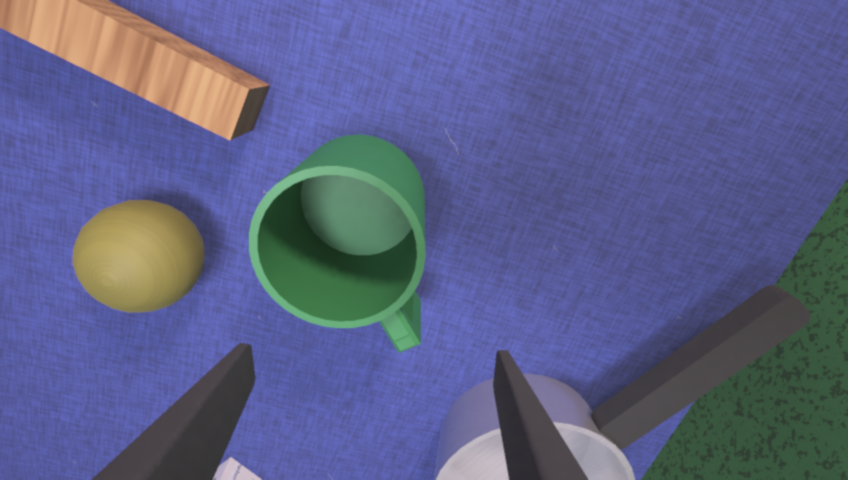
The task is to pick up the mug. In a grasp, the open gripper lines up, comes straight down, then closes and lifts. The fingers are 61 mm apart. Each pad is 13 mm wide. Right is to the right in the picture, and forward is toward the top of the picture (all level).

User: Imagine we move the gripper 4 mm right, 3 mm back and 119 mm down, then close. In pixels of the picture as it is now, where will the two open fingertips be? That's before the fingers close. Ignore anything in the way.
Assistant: [344, 218] and [467, 222]

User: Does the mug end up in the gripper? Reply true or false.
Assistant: true

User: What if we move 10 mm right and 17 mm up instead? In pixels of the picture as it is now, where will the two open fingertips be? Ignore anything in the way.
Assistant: [274, 411] and [553, 417]

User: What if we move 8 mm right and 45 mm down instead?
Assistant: [322, 281] and [500, 286]

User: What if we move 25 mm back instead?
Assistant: [266, 439] and [489, 444]

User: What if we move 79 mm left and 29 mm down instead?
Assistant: [29, 305] and [227, 310]

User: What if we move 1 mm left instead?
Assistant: [250, 361] and [492, 367]

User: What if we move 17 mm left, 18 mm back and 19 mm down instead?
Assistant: [226, 372] and [427, 377]
